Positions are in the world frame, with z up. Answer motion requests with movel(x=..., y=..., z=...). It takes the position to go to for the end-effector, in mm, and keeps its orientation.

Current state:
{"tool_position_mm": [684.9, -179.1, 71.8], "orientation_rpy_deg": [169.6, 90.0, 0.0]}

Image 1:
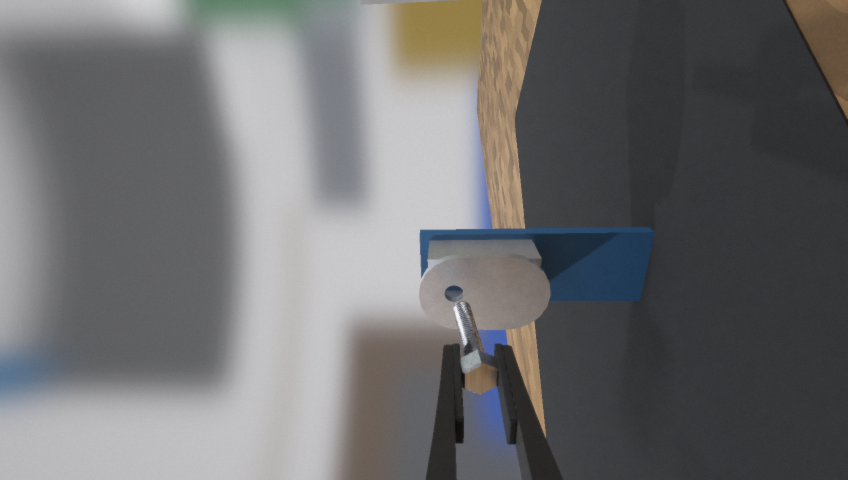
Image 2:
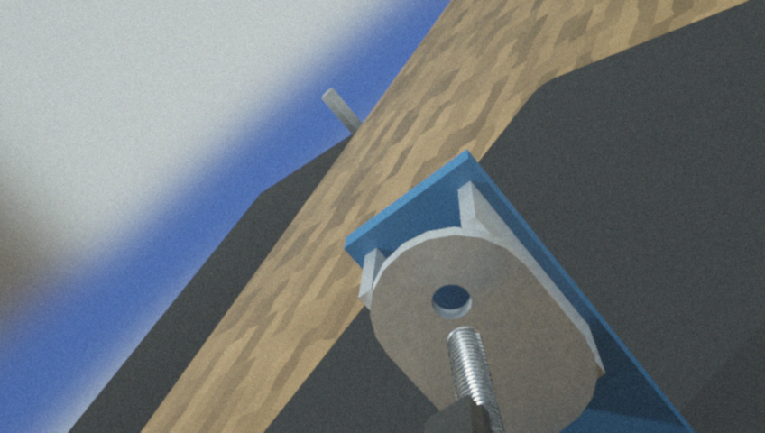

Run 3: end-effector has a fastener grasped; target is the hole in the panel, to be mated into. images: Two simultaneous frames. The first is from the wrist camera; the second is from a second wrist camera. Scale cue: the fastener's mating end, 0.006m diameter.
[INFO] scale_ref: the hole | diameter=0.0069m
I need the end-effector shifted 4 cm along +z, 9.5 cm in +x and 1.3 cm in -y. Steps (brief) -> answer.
Now at [684.9, -179.1, 71.8]
Move by [95.0, -13.0, 40.0]
x: 684.9 + 95.0 = 779.9
y: -179.1 - 13.0 = -192.1
z: 71.8 + 40.0 = 111.8
Final answer: movel(x=779.9, y=-192.1, z=111.8)

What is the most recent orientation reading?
[169.6, 90.0, 0.0]
